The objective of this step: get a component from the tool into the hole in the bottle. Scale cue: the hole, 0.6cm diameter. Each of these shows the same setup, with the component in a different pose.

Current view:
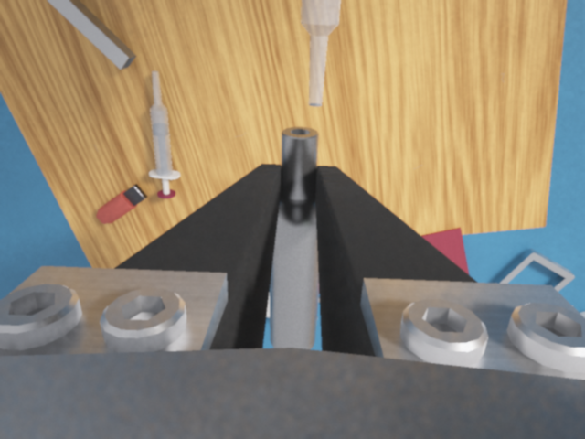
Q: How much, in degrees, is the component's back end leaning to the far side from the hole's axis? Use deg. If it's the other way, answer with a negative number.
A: 0.1
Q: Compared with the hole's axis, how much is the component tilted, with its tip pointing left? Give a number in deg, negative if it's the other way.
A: 0.2
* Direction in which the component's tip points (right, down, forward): [-0.03, 0.87, 0.49]

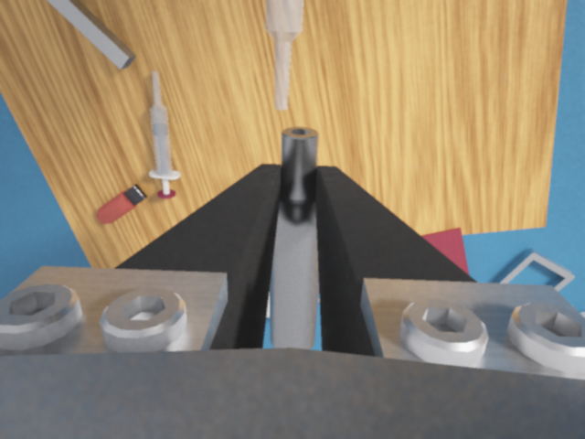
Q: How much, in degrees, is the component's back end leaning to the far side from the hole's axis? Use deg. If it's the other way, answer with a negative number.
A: -0.9
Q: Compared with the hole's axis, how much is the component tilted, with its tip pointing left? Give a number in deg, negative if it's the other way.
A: 1.3
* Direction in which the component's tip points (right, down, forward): [-0.05, 0.86, 0.51]

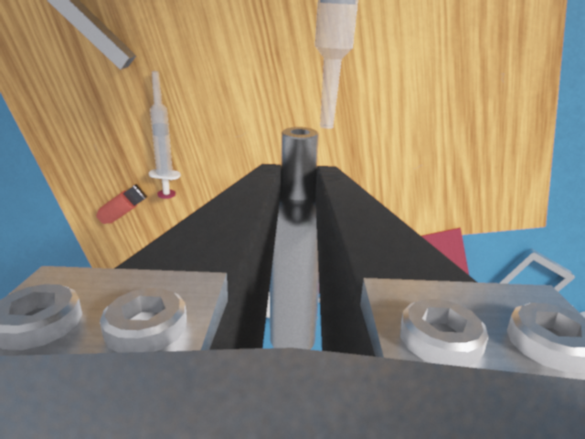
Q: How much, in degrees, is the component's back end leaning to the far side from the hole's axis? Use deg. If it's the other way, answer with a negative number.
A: 2.0
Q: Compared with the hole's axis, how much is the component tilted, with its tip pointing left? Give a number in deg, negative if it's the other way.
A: 1.2
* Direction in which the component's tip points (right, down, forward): [-0.05, 0.88, 0.47]

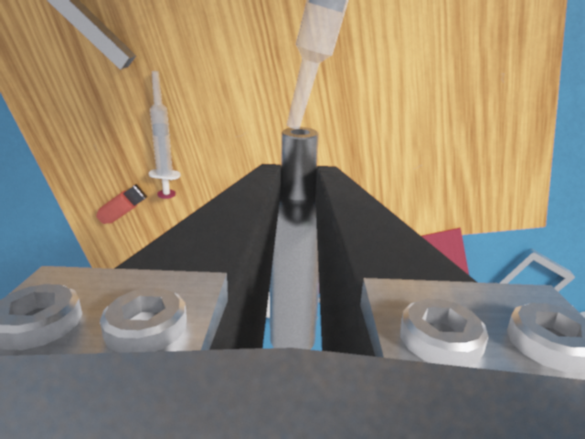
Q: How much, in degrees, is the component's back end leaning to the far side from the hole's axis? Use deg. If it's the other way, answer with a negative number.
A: 0.5
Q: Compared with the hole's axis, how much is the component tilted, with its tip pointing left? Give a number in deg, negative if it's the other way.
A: 13.6
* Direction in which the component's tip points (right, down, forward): [-0.26, 0.84, 0.48]

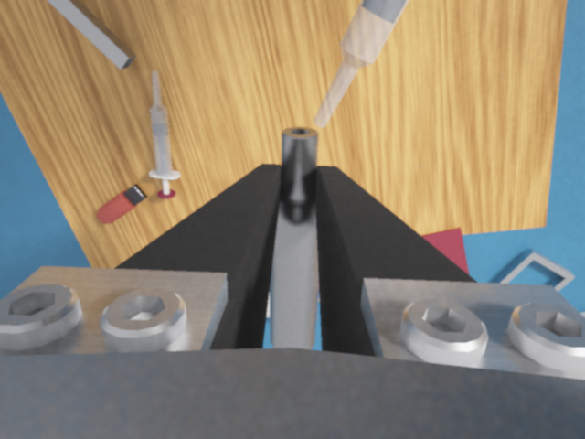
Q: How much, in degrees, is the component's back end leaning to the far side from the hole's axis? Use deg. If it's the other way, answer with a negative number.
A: -5.1
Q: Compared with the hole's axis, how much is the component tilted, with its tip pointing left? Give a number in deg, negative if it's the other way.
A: 23.9
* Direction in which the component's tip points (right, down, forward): [-0.42, 0.73, 0.53]

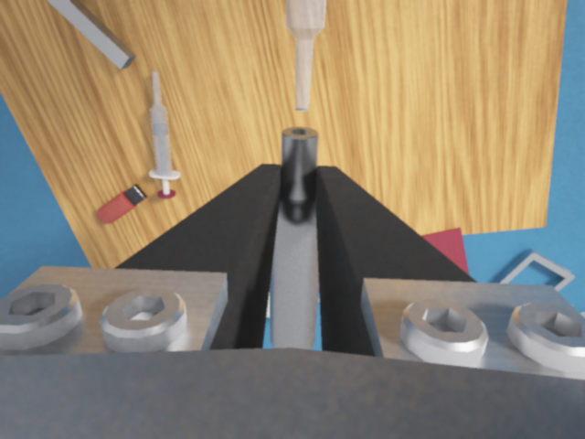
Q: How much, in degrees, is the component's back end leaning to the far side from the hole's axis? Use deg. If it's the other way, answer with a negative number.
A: 0.1
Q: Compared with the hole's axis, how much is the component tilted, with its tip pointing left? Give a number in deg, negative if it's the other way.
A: 0.2
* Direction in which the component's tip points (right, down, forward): [-0.03, 0.87, 0.49]

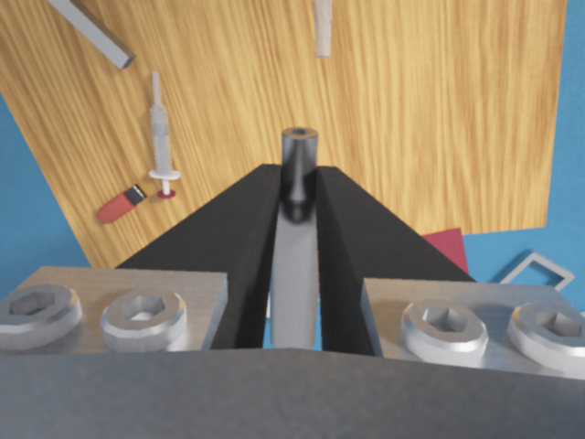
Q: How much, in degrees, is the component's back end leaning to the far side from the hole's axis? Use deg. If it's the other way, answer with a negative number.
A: -0.3
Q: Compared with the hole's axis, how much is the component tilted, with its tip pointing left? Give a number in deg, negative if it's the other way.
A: -4.0
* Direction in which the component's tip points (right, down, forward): [0.04, 0.87, 0.50]

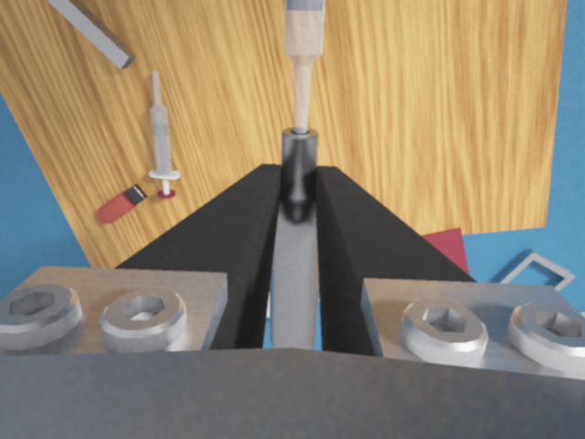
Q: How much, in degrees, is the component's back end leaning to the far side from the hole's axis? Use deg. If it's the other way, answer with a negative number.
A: 0.0
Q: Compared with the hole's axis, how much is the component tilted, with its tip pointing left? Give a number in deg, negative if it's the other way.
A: 0.0
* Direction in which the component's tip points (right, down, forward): [-0.03, 0.87, 0.50]
